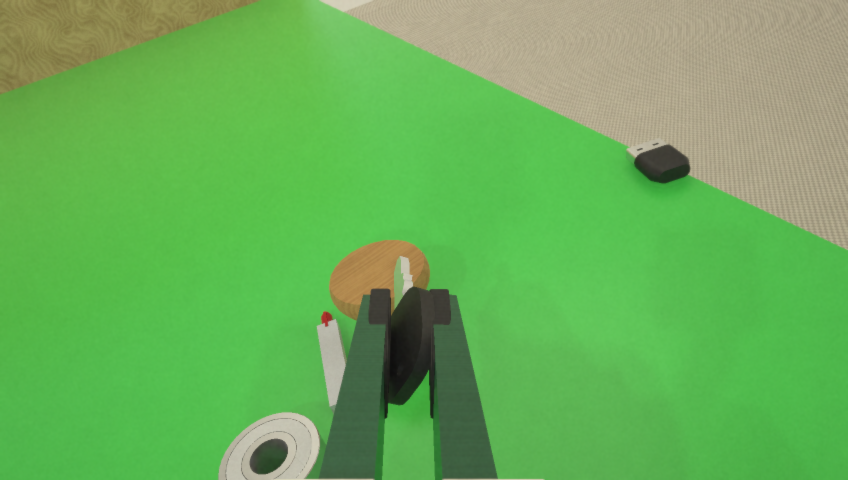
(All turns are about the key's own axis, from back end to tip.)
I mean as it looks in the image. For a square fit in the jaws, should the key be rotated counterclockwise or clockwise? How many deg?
Counterclockwise, 24°
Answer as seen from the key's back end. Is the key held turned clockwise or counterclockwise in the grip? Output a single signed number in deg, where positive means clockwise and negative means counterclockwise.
24
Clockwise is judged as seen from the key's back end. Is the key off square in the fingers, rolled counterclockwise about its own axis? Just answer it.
No
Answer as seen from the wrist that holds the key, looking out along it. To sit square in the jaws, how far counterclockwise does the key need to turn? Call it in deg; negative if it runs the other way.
24
